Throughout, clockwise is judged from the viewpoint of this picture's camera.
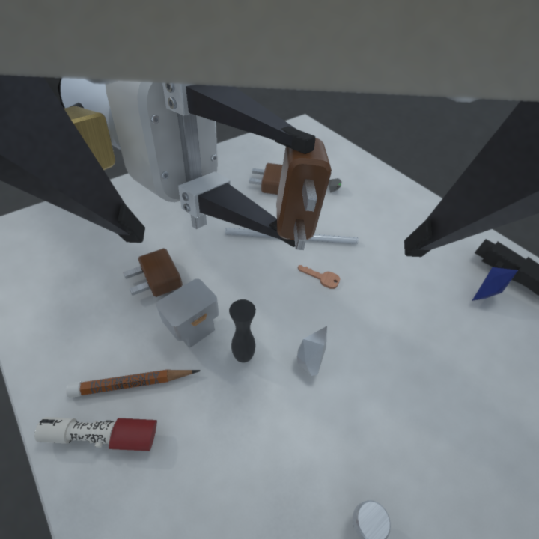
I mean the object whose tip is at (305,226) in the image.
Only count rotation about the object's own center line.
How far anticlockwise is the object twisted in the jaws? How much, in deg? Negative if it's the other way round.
-5

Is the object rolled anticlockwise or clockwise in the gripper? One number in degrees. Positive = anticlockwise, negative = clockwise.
-5
